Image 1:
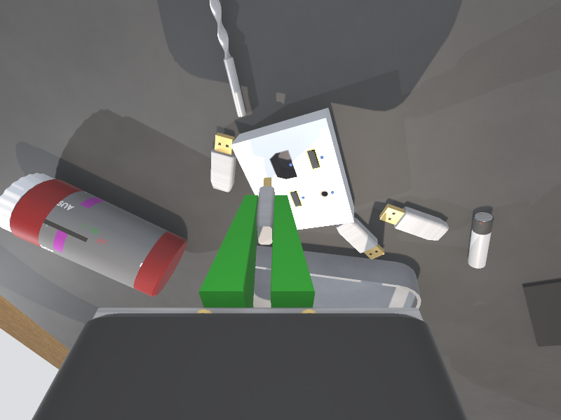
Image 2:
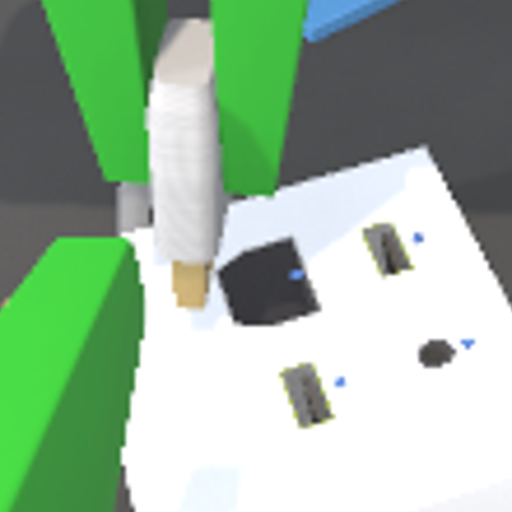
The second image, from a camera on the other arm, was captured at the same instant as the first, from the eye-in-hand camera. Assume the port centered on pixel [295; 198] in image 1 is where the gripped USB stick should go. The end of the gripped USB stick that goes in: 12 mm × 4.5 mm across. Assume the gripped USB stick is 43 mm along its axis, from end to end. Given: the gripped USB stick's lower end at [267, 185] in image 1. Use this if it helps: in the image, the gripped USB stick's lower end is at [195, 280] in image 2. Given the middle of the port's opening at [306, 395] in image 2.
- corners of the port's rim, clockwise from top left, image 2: [280, 372], [311, 362], [333, 418], [301, 428]
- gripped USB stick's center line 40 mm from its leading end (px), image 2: [188, 69]
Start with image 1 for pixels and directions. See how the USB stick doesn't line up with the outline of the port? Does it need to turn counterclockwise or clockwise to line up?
counterclockwise
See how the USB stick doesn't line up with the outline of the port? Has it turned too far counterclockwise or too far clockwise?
clockwise
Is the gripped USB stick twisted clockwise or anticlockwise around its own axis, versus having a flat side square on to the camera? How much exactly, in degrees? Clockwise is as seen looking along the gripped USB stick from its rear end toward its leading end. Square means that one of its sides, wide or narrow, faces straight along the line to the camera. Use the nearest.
anticlockwise, 4°
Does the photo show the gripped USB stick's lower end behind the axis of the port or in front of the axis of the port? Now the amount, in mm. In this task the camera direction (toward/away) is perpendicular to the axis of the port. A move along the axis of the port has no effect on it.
in front, 10 mm
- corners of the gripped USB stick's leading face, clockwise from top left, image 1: [263, 177], [271, 177], [271, 192], [264, 192]
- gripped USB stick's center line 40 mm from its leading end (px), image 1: [265, 231]
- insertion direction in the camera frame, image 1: [0.21, -0.61, 0.77]
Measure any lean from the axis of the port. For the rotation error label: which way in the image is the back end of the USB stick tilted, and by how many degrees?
Right, 13°
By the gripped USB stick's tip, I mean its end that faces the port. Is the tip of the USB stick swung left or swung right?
It's swung left.
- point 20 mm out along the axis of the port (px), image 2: [280, 295]
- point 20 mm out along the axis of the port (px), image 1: [290, 217]
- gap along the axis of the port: 10 mm
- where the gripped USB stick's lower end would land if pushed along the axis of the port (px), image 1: [271, 176]
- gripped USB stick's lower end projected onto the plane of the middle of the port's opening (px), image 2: [210, 327]
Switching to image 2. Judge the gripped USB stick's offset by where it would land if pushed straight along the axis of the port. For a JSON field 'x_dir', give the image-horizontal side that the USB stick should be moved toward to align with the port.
right
